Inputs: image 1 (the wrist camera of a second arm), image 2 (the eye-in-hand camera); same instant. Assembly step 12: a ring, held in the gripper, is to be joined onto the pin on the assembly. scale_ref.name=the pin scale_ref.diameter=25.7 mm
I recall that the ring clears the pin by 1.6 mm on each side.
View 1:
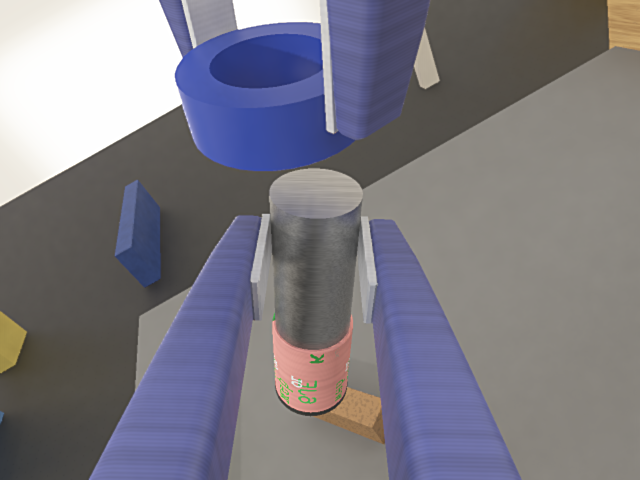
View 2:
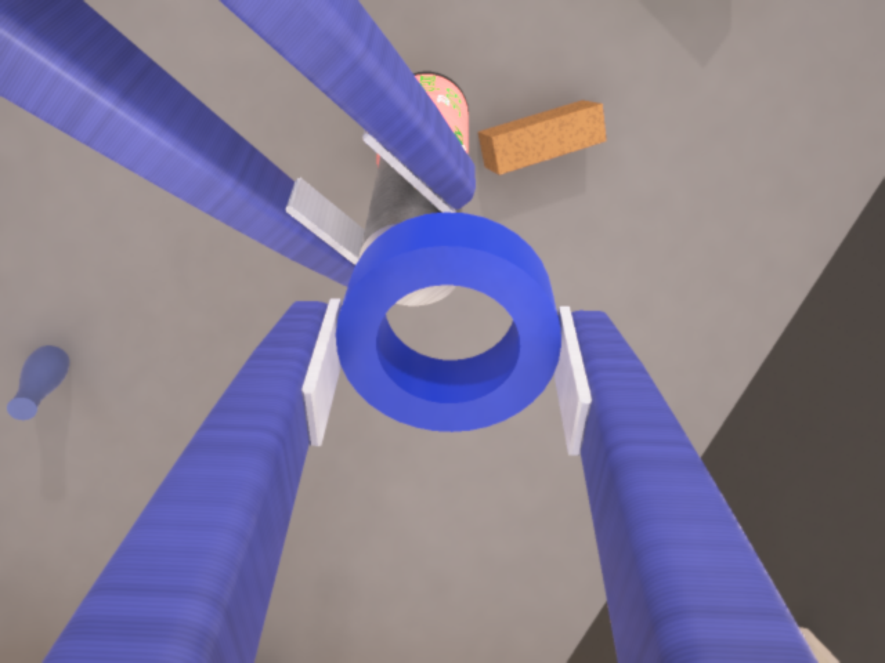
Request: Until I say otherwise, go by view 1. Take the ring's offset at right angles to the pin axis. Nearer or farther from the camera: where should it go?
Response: nearer

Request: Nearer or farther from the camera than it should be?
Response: farther

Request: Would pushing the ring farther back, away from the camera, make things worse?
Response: Yes

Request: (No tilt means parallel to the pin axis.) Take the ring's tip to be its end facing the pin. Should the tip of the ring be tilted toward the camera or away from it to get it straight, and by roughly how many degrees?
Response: Toward the camera, 7°

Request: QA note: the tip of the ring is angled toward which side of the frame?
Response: Right

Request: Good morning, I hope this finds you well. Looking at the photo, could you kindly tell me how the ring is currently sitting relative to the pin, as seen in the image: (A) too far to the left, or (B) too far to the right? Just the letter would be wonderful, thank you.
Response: A
